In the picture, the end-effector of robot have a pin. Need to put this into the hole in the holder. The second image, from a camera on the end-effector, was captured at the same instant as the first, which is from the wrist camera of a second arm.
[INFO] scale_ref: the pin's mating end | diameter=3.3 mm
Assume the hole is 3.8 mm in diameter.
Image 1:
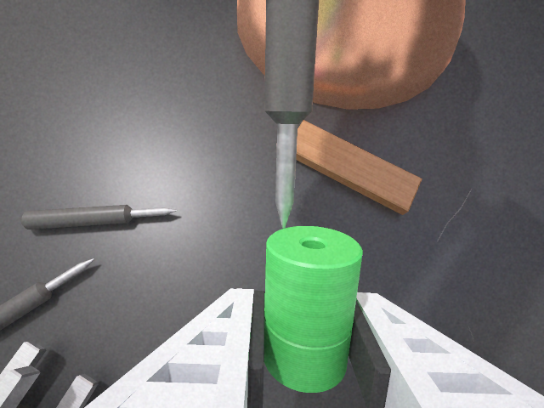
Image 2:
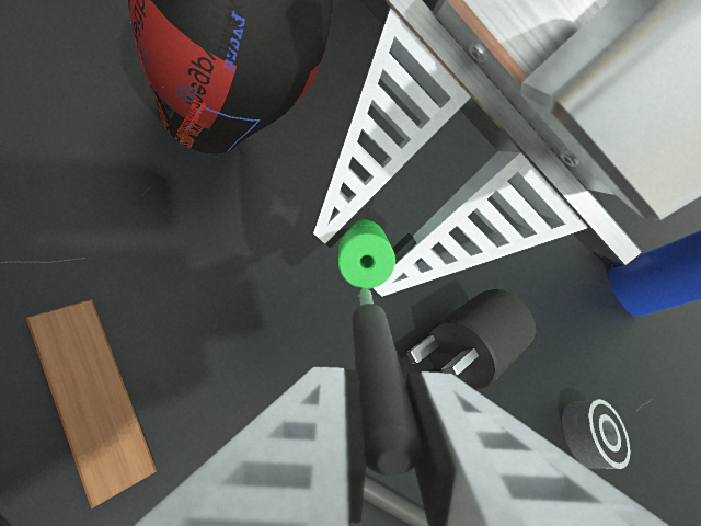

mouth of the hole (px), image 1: [313, 242]
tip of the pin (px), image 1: [283, 227]
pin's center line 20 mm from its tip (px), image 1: [288, 113]
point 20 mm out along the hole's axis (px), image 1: [323, 116]
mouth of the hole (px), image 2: [366, 262]
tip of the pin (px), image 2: [364, 288]
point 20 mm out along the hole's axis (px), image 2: [371, 287]
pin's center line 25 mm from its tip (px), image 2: [370, 328]
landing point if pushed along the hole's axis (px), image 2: [363, 288]
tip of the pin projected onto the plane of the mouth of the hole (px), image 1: [283, 228]
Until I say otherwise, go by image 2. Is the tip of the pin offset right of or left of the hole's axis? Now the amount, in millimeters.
2.0 mm left
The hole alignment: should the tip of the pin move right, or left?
right
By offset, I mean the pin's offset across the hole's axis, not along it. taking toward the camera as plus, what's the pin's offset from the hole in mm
-7.2 mm
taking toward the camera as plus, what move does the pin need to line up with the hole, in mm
+7.2 mm
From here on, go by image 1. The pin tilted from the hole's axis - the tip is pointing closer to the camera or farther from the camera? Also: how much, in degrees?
0.4 degrees farther
